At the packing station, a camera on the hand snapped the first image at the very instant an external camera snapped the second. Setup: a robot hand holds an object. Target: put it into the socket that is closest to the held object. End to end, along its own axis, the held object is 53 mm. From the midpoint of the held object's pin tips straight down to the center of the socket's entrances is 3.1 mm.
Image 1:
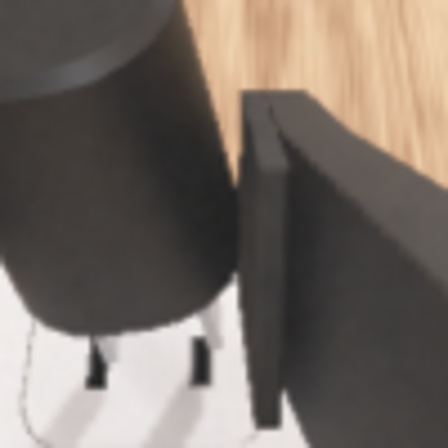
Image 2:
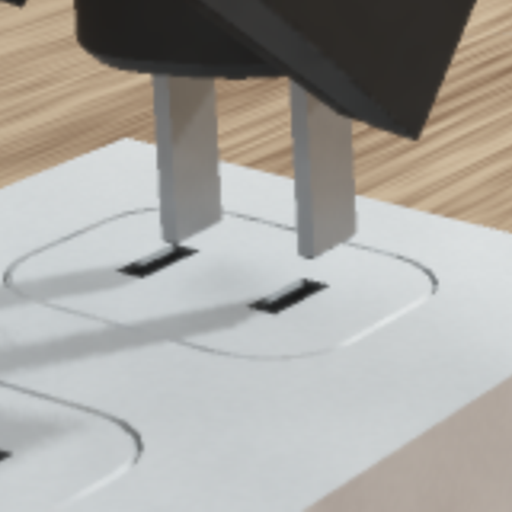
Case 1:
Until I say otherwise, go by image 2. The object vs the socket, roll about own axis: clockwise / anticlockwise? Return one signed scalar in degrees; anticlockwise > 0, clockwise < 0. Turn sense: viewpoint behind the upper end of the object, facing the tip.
3
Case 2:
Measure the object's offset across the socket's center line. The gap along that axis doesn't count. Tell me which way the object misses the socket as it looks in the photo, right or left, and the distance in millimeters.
Right, 2.8 millimeters
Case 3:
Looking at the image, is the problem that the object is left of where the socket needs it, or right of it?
It's right of it.
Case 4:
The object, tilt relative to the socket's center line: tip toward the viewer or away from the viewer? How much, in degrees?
Toward, 4°
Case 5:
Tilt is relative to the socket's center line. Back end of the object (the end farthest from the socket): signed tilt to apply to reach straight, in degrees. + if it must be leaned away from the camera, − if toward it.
-4°
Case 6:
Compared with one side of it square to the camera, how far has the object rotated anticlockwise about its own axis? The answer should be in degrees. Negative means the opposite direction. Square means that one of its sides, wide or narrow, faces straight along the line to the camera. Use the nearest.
-34
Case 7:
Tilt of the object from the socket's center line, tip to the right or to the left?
Right
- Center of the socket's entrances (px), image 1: (149, 363)
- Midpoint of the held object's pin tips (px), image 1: (165, 337)
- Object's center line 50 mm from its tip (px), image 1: (37, 20)
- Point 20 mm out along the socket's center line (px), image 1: (126, 262)
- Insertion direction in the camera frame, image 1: [0.11, 0.67, 0.73]
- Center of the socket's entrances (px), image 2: (222, 278)
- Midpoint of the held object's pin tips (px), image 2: (259, 241)
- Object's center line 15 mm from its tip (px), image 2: (249, 56)
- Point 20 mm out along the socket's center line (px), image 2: (232, 36)
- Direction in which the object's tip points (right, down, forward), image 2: [0.03, 0.99, 0.12]
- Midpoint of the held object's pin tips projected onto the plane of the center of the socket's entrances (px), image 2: (258, 277)
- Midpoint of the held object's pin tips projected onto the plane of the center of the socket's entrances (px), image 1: (168, 351)
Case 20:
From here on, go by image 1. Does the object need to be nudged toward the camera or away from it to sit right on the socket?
Toward it
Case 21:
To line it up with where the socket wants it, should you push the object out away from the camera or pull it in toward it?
Pull in
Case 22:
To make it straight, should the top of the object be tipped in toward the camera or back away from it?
It should be tipped 2 degrees in toward the camera.
